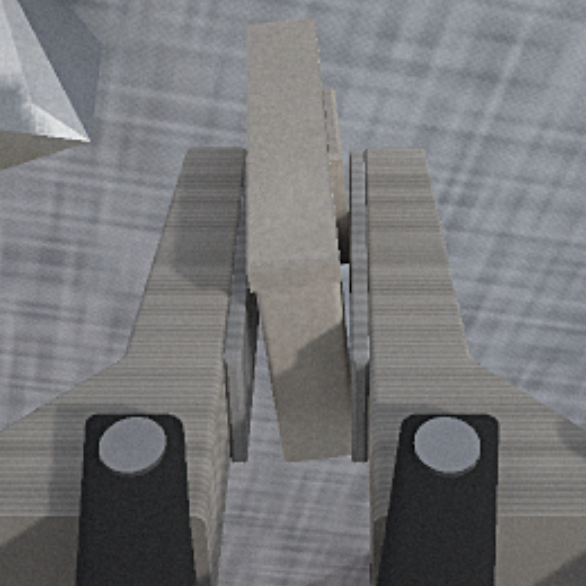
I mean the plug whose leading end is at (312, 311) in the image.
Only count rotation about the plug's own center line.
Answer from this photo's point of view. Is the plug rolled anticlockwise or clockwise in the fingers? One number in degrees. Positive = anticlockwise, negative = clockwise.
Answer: 4.1

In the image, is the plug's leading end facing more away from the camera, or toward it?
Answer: Away

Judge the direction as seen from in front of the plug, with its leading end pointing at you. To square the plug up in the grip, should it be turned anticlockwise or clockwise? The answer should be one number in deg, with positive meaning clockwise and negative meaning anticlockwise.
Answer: -4.1

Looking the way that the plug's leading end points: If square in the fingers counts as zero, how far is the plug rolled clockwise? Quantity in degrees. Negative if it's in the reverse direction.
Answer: -4.1

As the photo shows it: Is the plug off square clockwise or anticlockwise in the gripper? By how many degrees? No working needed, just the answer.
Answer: Anticlockwise, 4.1°
